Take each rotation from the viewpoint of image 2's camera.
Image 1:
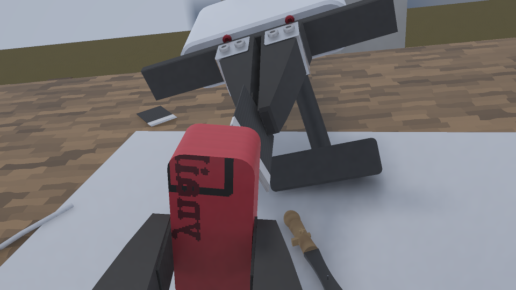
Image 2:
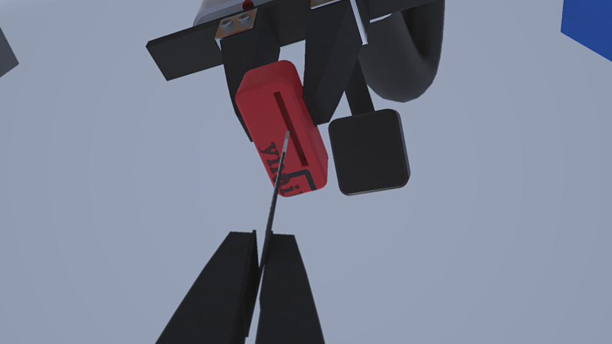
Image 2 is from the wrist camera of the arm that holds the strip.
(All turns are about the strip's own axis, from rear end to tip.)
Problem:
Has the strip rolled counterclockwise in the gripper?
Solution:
no
